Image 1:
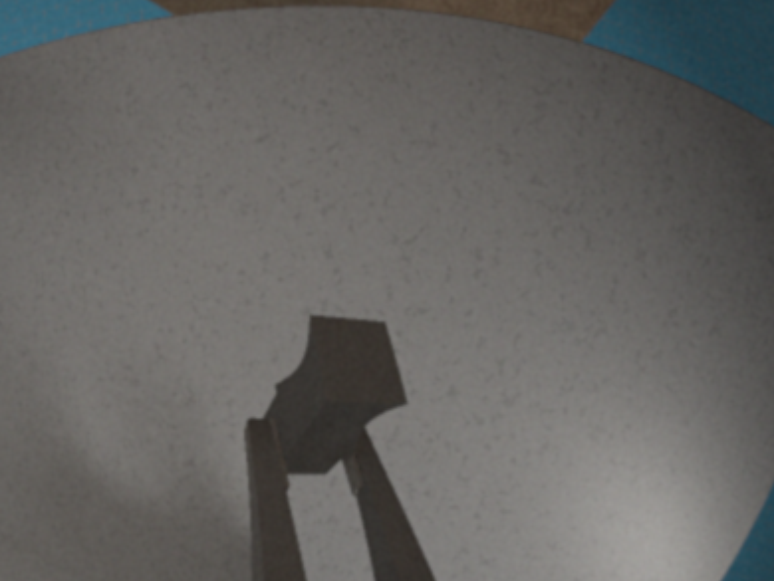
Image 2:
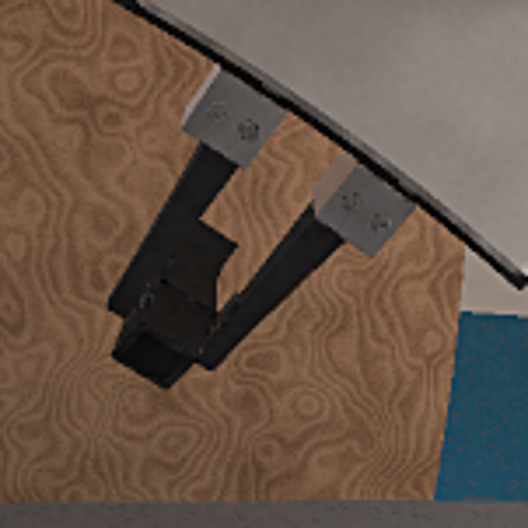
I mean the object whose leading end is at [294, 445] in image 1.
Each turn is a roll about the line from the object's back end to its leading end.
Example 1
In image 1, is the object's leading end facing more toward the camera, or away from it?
away
